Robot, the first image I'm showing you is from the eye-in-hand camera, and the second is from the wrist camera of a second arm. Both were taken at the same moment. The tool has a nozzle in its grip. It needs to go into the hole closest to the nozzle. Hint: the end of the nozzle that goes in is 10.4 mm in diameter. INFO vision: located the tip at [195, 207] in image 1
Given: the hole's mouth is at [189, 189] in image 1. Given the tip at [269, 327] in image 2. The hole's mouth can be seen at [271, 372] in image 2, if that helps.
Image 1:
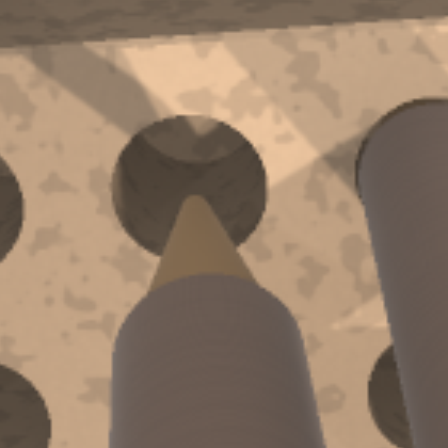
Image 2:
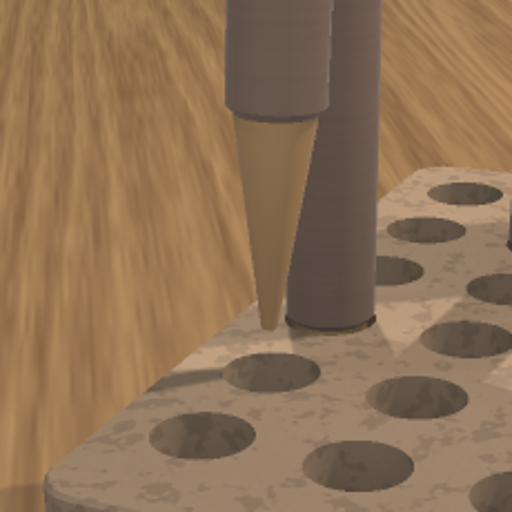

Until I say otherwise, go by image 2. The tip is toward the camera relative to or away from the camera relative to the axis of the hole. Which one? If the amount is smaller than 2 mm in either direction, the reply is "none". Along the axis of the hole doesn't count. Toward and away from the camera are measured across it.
none

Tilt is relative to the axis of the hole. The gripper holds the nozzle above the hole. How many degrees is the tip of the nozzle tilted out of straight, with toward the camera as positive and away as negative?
+2°

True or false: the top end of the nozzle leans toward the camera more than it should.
False

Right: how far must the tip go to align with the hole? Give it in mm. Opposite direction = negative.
0.2

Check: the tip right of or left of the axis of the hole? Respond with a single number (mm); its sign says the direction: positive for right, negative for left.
-0.2

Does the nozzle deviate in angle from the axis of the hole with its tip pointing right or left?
Left

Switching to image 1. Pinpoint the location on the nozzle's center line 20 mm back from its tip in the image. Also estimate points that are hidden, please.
[204, 312]

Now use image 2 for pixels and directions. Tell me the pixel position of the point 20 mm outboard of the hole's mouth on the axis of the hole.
[269, 221]

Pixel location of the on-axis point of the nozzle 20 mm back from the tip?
[274, 170]

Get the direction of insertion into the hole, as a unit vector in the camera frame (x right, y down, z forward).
[0.02, 0.85, 0.53]

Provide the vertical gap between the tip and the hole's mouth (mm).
5.8 mm

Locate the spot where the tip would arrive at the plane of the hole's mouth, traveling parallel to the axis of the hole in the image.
[269, 369]

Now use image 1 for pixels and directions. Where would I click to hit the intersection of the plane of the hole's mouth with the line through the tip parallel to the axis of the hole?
[196, 183]

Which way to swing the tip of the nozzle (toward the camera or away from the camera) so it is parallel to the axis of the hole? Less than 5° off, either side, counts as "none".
none
